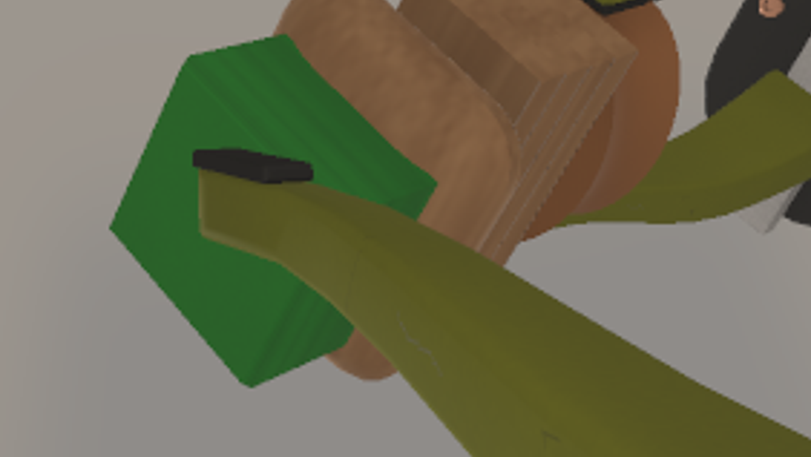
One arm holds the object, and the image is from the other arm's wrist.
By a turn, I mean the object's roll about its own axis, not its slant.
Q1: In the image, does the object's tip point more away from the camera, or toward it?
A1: Toward
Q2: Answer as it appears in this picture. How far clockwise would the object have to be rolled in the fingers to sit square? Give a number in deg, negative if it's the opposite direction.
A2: -3
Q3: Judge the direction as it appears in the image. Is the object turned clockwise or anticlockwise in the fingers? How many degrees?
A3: Clockwise, 3°
